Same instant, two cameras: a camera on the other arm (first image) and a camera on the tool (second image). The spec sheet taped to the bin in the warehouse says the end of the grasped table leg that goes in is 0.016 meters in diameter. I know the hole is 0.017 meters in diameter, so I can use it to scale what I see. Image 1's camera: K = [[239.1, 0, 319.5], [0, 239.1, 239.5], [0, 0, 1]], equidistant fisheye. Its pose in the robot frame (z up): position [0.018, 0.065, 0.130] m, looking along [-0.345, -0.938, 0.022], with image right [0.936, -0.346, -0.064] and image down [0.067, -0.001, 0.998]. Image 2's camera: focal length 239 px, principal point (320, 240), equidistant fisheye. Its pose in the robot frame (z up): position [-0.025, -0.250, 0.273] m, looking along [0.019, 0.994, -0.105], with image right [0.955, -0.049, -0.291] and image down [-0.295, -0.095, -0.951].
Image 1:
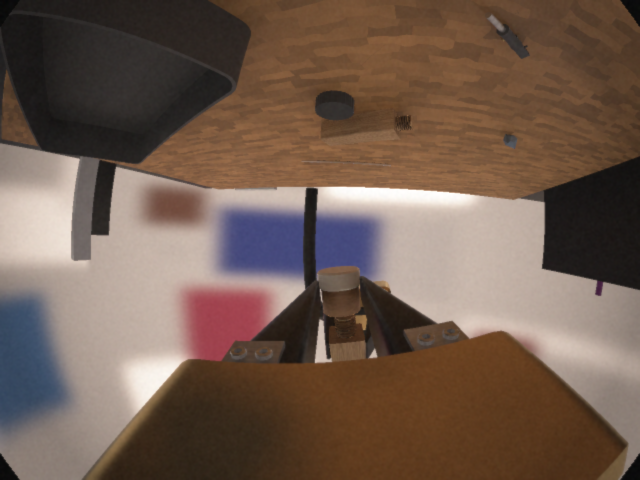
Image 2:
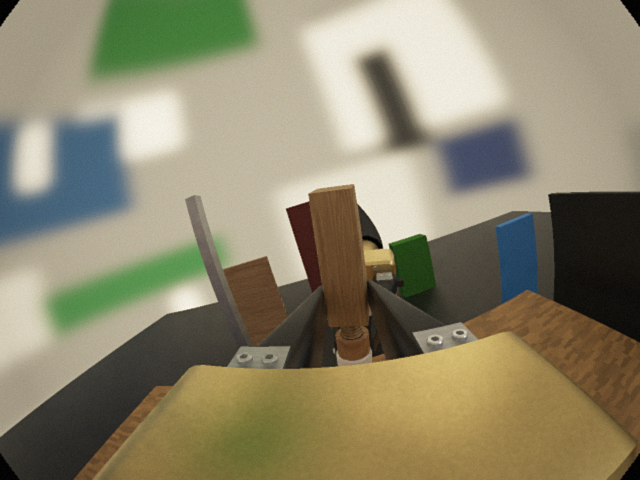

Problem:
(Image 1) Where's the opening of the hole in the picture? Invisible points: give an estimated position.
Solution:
(341, 310)

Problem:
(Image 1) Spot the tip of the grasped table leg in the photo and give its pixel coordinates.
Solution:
(344, 314)

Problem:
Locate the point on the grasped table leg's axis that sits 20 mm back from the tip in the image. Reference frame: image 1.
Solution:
(346, 337)

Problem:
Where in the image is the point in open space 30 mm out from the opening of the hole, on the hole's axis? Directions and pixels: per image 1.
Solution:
(345, 348)

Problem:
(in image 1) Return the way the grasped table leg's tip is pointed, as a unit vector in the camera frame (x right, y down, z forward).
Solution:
[-0.12, -0.98, -0.16]

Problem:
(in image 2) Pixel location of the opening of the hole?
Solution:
(352, 333)

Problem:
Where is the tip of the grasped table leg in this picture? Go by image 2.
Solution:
(352, 332)

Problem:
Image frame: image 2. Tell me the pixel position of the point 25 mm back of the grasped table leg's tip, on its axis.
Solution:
(348, 304)

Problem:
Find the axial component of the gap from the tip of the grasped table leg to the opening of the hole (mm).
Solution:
6

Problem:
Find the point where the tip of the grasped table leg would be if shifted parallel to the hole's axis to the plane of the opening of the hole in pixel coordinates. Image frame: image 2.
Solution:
(352, 339)

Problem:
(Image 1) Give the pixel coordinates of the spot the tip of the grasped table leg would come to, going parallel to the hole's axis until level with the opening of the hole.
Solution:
(343, 306)

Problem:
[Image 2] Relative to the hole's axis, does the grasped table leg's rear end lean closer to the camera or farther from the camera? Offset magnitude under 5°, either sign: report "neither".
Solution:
closer

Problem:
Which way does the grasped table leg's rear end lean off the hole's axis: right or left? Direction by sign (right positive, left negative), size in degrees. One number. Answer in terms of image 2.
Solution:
-1

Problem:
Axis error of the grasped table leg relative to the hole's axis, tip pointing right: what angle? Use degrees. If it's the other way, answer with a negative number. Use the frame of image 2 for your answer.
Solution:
+1

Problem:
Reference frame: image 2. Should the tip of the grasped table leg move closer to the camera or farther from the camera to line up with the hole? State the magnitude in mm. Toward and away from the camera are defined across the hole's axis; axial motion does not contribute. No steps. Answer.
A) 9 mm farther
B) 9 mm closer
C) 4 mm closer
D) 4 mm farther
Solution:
A

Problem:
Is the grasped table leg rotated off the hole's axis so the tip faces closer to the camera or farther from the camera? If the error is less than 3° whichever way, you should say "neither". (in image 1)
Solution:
closer

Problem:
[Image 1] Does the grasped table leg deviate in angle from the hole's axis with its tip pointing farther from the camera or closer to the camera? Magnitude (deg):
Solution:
8° closer
